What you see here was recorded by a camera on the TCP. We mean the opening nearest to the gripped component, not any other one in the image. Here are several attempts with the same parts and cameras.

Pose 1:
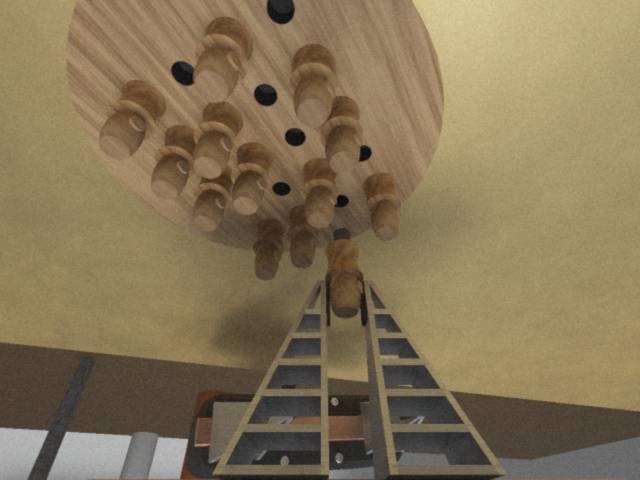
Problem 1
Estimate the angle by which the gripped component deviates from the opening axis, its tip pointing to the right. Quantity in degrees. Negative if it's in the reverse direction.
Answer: 0
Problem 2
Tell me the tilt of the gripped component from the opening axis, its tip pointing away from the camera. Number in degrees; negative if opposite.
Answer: 0
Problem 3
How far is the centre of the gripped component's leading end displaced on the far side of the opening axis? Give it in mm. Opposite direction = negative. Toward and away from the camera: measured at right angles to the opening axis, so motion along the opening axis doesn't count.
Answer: 0.0
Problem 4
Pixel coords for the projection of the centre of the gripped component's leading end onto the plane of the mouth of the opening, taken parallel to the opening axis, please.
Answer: [340, 201]

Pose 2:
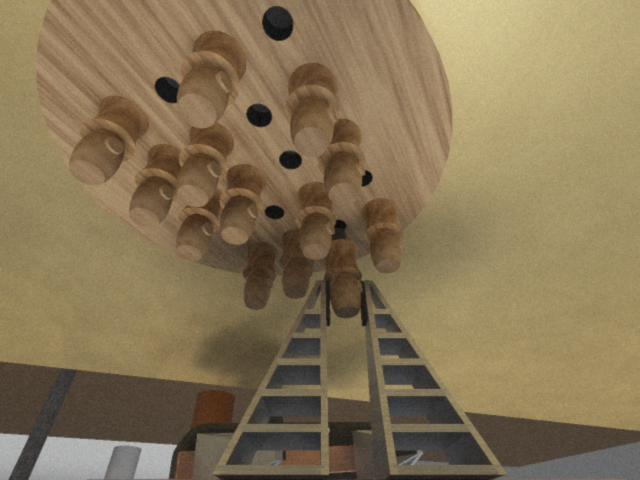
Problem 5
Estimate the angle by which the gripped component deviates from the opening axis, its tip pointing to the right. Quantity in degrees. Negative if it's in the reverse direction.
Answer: -4
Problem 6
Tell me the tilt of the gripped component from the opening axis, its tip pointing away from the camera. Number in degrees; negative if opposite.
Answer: -1
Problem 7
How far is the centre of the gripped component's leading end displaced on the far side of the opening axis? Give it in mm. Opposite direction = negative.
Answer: 0.4
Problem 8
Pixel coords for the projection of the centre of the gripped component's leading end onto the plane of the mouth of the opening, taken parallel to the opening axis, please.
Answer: [336, 226]

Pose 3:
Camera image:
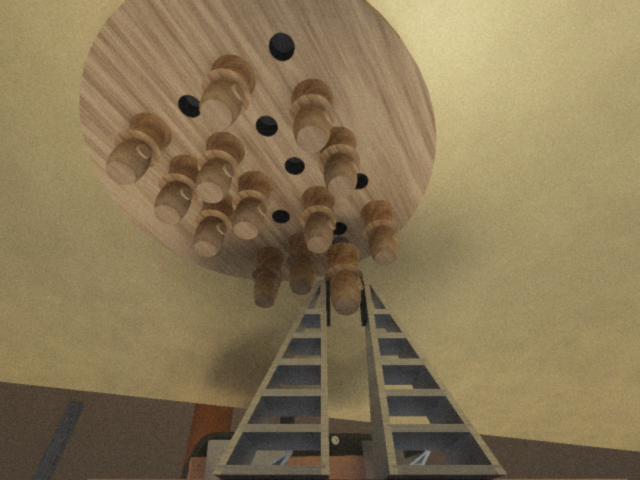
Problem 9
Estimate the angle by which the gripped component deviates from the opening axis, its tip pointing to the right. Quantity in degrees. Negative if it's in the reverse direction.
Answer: -1
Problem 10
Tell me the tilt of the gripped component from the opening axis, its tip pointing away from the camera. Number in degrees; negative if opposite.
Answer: 7
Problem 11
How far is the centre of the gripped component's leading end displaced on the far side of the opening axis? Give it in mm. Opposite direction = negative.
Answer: -3.1
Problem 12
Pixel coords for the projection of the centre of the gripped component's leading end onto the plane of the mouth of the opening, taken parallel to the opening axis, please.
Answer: [338, 223]

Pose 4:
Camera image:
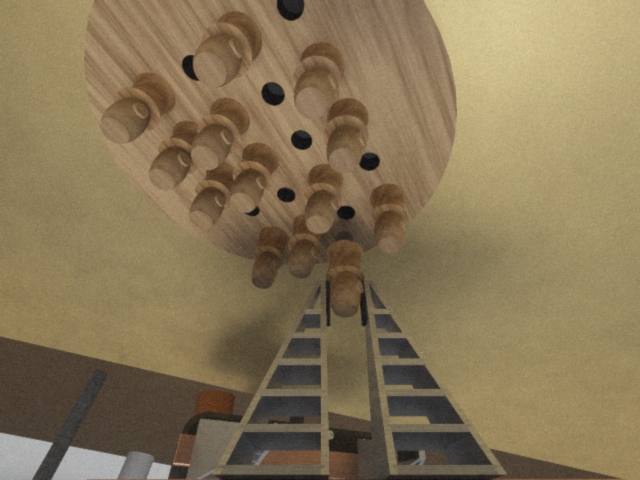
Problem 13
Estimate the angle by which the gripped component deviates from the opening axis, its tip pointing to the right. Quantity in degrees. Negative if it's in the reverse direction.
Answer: -3
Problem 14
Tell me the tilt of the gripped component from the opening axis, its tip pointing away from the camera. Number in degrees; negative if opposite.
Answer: -1
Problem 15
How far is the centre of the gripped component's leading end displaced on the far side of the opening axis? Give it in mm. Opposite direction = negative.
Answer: 4.3
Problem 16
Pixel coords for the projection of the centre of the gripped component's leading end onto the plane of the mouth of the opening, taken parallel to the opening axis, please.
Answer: [345, 220]

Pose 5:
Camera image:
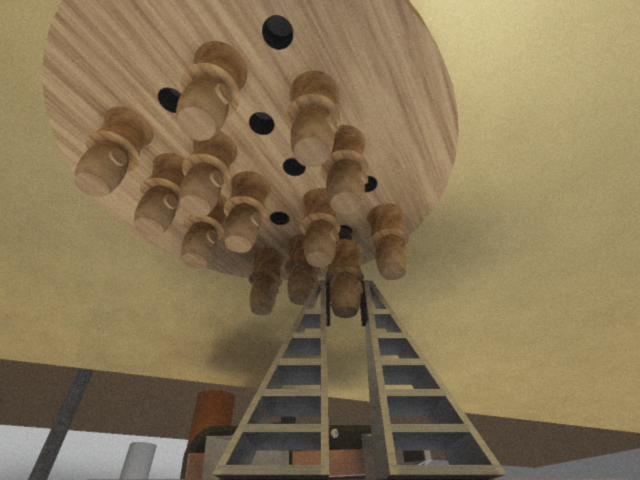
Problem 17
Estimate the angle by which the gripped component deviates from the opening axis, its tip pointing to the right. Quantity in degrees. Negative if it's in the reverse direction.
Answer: 0
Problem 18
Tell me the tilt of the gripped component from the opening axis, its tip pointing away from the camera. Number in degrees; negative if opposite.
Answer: 0
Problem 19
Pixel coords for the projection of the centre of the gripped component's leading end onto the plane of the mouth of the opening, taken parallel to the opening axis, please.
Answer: [342, 231]

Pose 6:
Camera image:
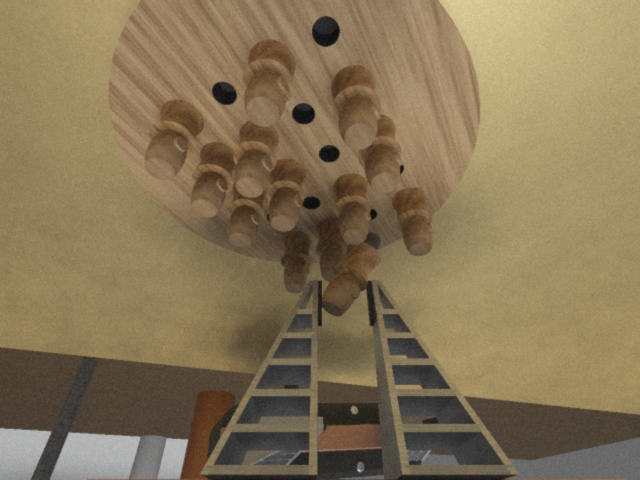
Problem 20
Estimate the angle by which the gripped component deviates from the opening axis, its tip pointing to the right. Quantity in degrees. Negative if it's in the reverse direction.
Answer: 28
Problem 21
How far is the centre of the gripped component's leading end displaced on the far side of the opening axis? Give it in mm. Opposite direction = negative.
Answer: -4.9
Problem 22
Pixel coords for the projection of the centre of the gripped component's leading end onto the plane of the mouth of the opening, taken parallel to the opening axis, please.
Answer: [369, 207]

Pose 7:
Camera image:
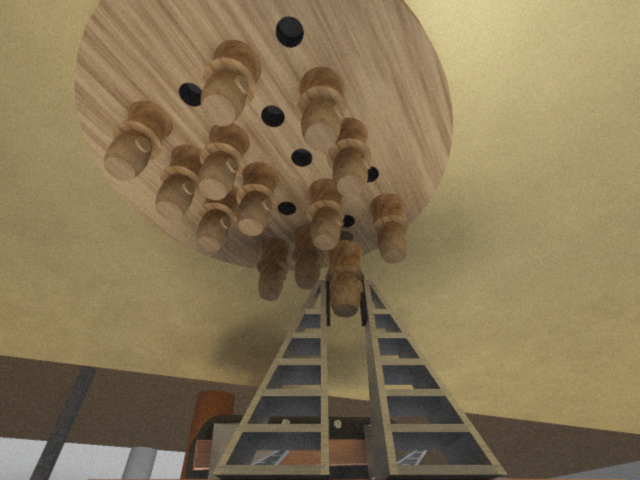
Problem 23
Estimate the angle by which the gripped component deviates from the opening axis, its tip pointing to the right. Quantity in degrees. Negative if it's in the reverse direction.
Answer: 1
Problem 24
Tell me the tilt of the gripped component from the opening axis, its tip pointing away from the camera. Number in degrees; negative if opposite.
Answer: 3
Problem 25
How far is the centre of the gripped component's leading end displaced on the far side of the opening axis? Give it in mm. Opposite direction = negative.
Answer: -1.9
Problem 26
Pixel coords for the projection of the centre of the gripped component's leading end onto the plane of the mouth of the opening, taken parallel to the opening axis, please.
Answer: [343, 218]
